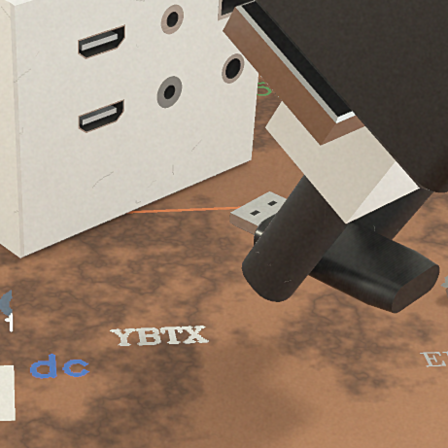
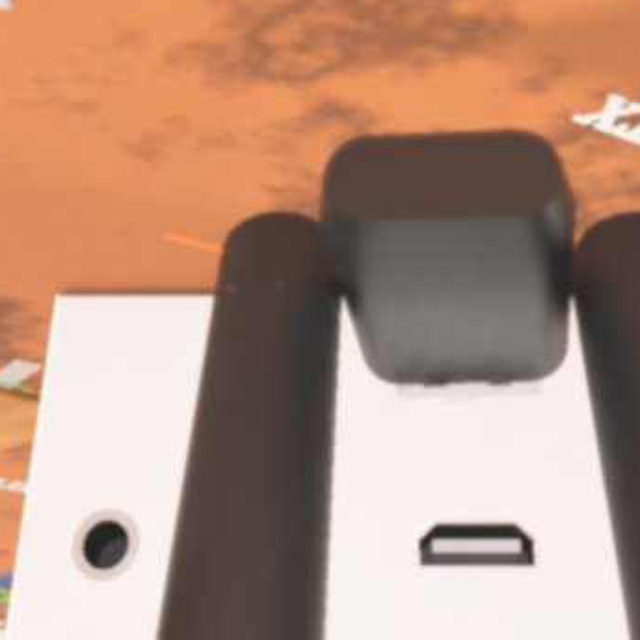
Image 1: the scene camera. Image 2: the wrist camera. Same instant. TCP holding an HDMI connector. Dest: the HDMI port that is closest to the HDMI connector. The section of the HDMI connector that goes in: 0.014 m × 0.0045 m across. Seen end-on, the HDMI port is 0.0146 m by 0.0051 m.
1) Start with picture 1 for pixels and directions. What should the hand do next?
Swing the HDMI connector's tail end 3° toward the bottom of the picture and 4° toward the viewer, pivoting on its tip. Move the HDMI connector 2 mm toward the top of the picture and 6 mm toward the viewer. Then push it straight in.
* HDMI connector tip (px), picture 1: [248, 209]
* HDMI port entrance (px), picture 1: [101, 117]
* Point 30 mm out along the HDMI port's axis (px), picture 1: [179, 160]
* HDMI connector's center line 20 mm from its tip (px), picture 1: [317, 242]
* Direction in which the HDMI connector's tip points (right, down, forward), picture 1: [-0.66, -0.41, 0.63]
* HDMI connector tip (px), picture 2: [468, 374]
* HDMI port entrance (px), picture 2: [476, 544]
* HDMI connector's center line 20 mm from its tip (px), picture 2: [459, 302]
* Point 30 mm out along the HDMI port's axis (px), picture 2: [490, 486]
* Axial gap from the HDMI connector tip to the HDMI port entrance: 51 mm
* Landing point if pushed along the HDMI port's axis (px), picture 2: [451, 498]
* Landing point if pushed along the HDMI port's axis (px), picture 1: [110, 133]
